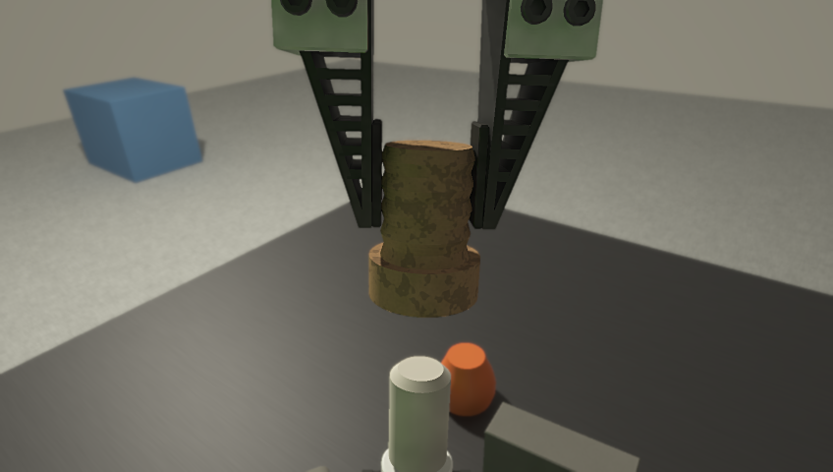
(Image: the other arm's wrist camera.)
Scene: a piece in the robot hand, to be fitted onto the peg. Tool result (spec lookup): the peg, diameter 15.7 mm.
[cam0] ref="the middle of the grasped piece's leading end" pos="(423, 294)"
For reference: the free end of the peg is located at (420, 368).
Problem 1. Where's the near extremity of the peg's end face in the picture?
(420, 381)

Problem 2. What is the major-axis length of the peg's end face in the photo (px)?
46 px

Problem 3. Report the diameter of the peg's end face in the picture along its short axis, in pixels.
25 px

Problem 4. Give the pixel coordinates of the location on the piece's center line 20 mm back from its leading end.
(426, 214)

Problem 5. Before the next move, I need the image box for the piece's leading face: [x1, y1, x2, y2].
[368, 274, 477, 318]

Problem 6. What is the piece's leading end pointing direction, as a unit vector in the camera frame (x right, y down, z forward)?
[-0.03, 0.96, 0.29]

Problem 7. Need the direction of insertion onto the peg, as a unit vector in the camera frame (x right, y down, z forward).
[-0.03, 0.96, 0.29]

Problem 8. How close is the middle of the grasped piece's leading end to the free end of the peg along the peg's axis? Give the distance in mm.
20.5 mm

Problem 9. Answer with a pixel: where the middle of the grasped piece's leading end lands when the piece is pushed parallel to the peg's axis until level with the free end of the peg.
(420, 368)

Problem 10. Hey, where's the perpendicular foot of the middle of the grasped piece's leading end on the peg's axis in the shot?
(423, 294)

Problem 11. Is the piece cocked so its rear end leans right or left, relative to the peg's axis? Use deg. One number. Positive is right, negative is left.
0

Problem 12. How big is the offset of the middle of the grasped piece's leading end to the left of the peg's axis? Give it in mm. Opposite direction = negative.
0.0
